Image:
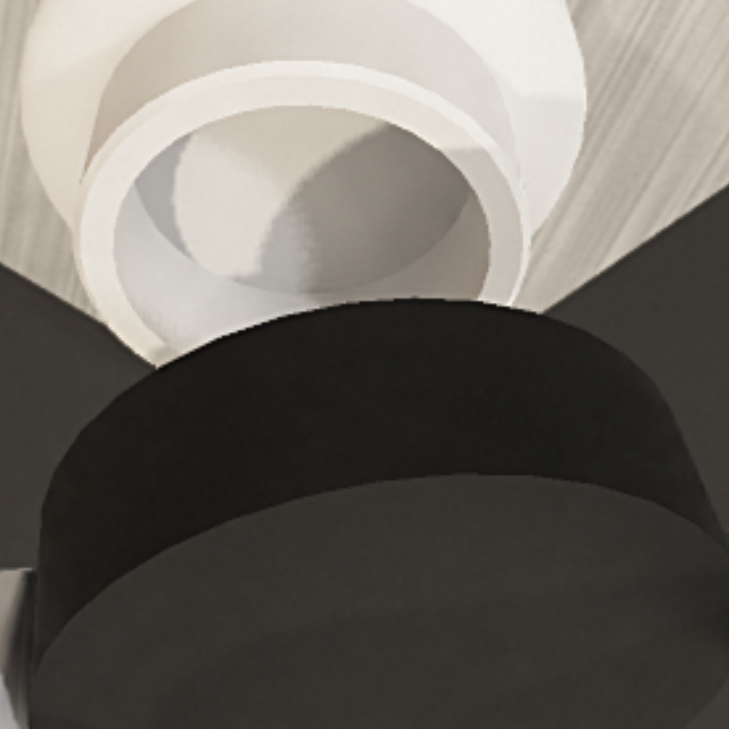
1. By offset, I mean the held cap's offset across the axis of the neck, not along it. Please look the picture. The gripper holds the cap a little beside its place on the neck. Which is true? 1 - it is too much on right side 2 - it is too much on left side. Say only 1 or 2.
1
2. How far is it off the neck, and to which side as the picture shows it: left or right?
6 mm to the right
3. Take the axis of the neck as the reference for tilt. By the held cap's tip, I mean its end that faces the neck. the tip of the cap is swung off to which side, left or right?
left
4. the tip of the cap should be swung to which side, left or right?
right
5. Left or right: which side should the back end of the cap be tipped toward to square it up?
Left
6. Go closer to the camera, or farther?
Closer.
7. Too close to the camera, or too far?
Too far.
